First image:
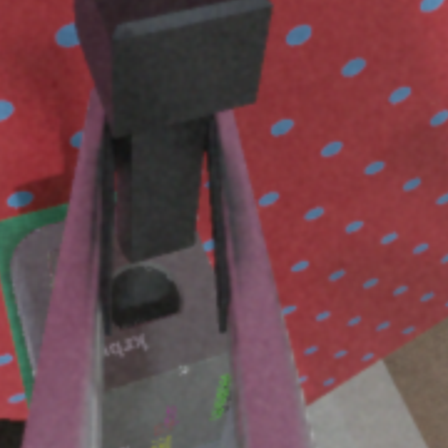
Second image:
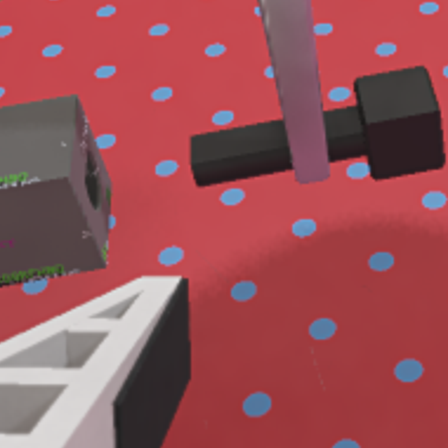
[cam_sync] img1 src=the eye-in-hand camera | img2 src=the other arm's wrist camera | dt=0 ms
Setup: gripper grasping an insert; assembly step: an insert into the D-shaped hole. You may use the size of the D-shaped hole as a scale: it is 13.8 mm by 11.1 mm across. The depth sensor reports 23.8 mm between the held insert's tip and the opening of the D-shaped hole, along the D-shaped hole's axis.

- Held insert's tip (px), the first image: (156, 236)
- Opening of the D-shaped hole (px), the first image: (142, 298)
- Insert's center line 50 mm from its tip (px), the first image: (164, 12)
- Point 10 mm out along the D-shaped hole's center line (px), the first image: (144, 272)
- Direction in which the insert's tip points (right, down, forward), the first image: [-0.02, 0.66, 0.75]
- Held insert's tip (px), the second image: (193, 161)
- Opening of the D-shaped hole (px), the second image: (92, 180)
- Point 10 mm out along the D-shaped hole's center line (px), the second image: (135, 172)
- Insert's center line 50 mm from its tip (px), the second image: (405, 121)
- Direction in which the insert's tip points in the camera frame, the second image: [-0.98, 0.19, -0.06]
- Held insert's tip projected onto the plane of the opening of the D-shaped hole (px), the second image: (90, 179)
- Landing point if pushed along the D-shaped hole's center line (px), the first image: (151, 303)

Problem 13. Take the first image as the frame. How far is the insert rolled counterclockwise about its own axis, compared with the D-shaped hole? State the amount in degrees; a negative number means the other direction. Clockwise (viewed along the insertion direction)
0

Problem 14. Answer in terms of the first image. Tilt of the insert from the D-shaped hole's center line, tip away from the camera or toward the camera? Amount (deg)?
0°

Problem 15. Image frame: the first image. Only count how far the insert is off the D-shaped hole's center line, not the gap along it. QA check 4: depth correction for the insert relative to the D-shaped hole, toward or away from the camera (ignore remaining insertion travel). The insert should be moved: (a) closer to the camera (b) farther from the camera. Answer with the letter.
b

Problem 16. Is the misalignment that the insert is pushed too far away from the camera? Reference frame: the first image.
No

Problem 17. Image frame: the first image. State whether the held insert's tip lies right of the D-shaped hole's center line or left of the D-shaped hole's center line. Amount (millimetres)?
Right, 1.7 mm

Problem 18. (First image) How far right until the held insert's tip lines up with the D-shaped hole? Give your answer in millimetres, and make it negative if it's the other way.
-1.7

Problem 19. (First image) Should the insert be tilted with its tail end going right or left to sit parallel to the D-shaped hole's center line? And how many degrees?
Right, 1°
